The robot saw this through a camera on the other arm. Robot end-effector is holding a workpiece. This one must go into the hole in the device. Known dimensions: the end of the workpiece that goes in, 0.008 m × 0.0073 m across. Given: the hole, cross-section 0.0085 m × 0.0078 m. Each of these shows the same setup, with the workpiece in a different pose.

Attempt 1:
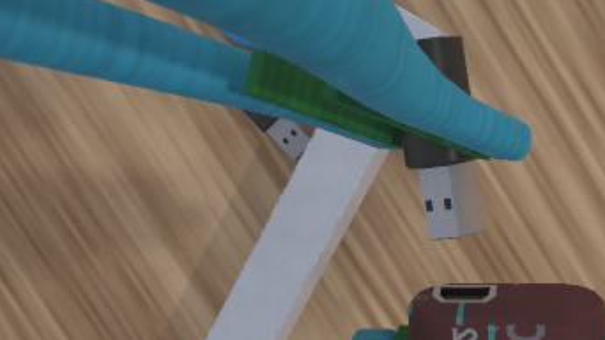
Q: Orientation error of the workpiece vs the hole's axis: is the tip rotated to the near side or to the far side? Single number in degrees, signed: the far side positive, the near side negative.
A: -6
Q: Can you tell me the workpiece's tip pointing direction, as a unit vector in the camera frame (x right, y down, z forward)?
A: [0.14, 0.97, 0.18]

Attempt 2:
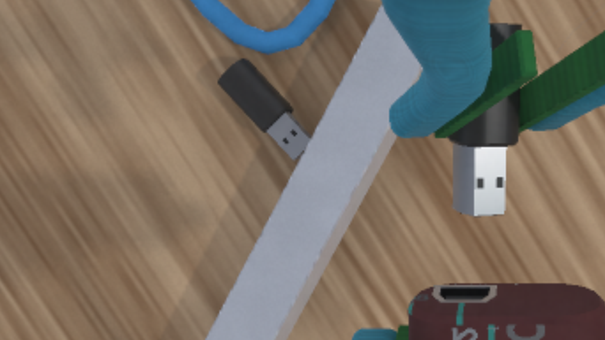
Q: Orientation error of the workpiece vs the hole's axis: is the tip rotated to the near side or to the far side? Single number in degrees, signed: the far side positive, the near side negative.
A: 0
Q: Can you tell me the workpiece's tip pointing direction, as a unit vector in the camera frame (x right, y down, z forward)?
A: [-0.03, 0.96, 0.26]

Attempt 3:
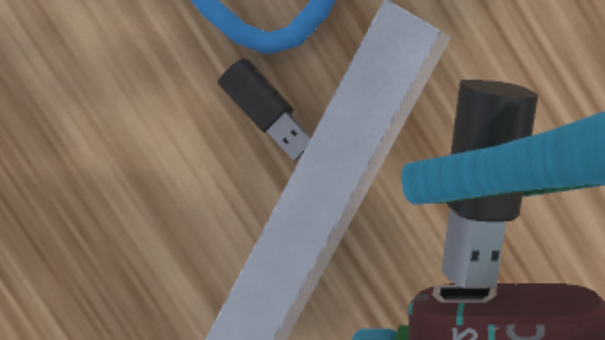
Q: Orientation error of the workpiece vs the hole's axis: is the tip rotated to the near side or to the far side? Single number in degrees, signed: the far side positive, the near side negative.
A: +6
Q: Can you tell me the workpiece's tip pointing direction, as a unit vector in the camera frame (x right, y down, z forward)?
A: [-0.14, 0.93, 0.35]

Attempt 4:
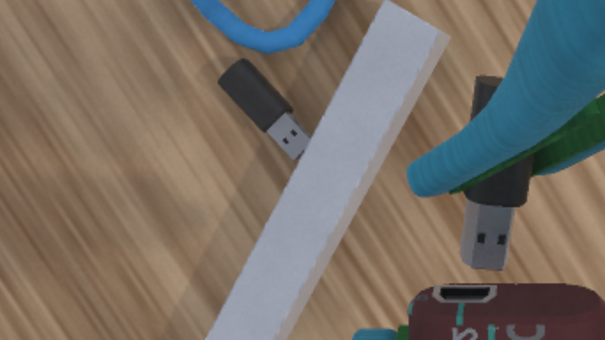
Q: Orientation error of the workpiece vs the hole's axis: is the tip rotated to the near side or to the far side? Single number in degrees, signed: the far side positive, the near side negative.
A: +4
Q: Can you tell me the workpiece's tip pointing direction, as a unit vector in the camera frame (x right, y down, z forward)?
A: [-0.14, 0.93, 0.33]

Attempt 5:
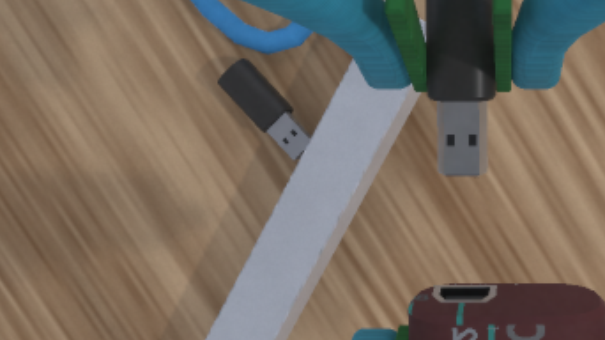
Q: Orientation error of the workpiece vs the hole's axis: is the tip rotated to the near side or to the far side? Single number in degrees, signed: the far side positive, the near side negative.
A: 0
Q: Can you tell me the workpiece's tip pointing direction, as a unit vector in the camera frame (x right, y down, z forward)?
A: [0.00, 0.96, 0.27]
